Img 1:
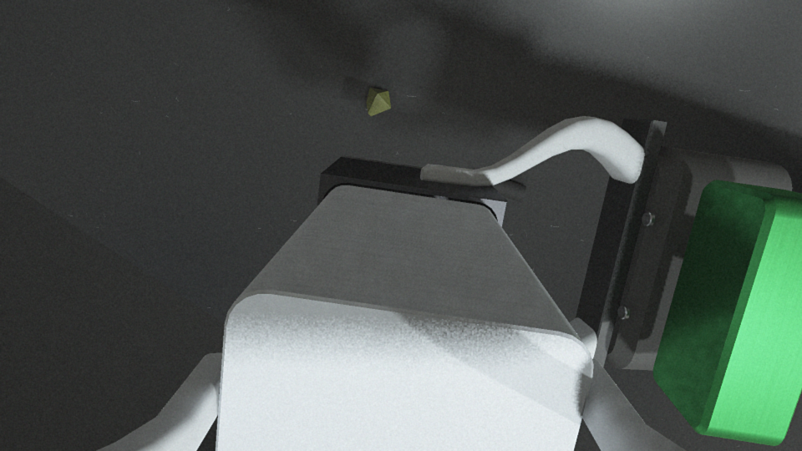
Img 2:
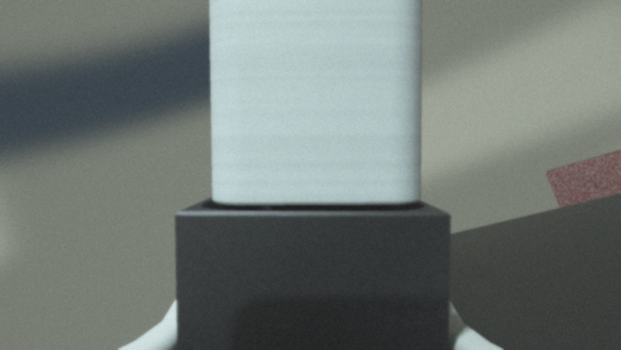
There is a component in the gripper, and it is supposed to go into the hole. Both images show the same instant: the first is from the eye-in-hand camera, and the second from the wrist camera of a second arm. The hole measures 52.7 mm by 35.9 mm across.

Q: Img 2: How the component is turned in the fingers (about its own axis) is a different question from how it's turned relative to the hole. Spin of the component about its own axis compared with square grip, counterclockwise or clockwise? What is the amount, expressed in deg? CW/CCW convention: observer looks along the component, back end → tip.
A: clockwise, 8°
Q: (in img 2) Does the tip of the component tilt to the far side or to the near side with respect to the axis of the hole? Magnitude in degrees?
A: 0°
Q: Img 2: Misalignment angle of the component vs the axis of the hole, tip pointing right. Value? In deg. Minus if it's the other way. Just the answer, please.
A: 0
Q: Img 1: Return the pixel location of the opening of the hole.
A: x=404, y=250
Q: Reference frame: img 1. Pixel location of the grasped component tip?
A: x=405, y=248
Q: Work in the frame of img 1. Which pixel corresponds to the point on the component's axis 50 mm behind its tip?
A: x=402, y=317
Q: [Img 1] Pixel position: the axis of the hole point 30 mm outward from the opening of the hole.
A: x=404, y=284
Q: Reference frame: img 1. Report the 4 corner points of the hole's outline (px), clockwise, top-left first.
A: x=324, y=179, x=502, y=205, x=480, y=317, x=311, y=293
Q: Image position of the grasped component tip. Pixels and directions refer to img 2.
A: x=315, y=190
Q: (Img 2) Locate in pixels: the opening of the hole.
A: x=312, y=192
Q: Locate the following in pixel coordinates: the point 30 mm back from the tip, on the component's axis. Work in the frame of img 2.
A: x=314, y=45
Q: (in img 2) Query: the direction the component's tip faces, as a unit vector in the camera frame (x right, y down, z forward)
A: [0.00, 1.00, 0.04]
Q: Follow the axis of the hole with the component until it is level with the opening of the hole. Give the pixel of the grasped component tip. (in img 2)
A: x=315, y=192
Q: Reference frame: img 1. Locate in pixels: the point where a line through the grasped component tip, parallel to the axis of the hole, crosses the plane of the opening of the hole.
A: x=405, y=248
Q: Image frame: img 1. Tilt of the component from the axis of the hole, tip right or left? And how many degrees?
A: right, 1°
